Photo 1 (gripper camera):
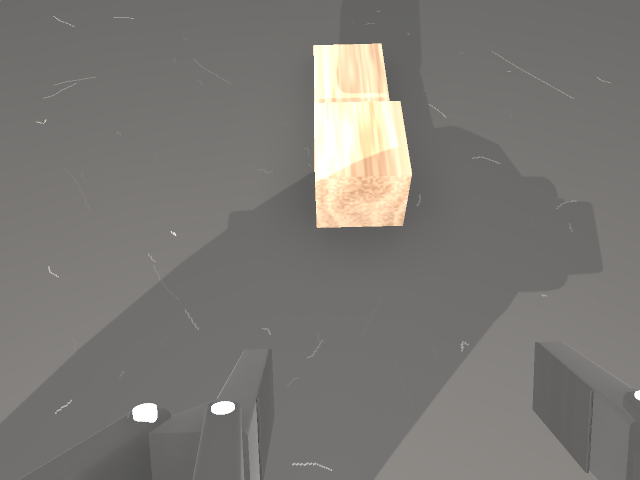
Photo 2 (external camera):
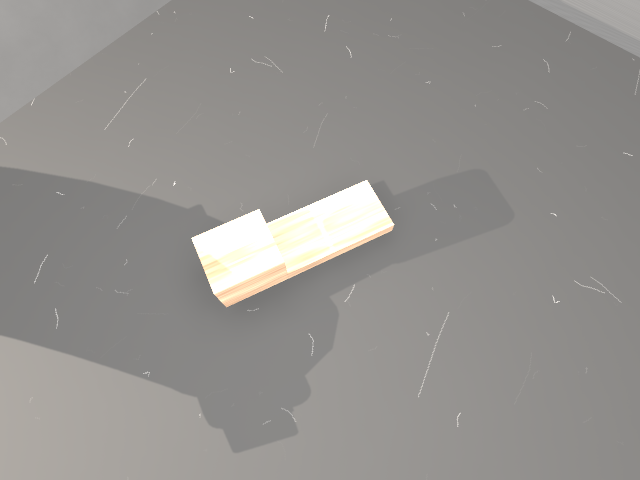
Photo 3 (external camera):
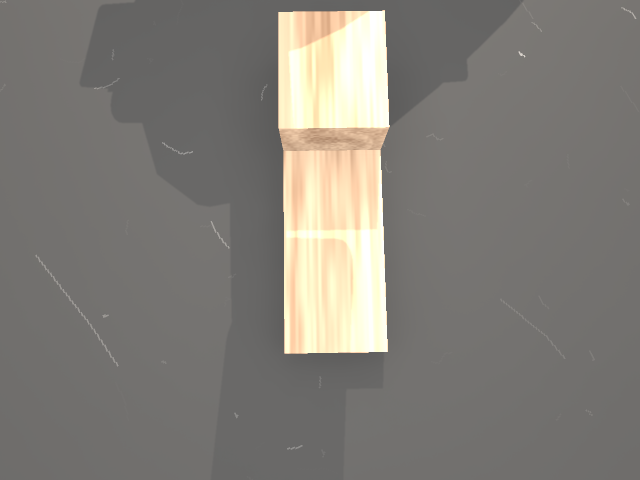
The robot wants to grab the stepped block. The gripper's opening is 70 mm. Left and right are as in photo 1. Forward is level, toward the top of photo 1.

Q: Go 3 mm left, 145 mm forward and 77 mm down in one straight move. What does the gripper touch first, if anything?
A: Nothing
